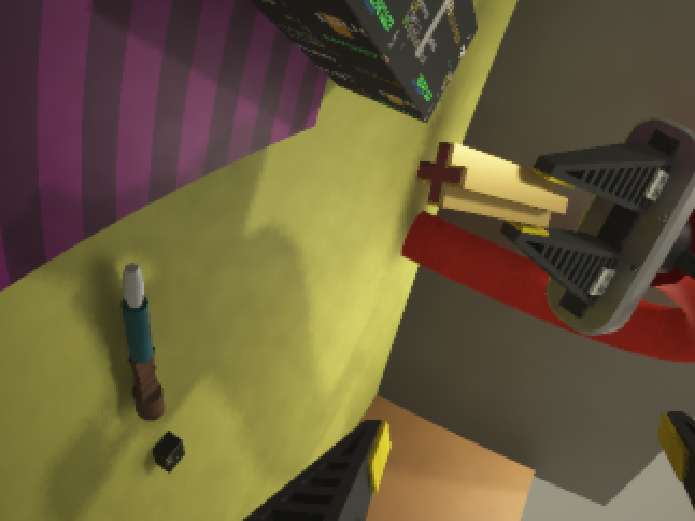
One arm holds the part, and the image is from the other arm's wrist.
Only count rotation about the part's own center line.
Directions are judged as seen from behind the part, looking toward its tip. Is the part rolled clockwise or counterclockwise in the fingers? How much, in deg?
clockwise, 19°

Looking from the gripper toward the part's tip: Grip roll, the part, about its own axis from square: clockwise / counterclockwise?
clockwise
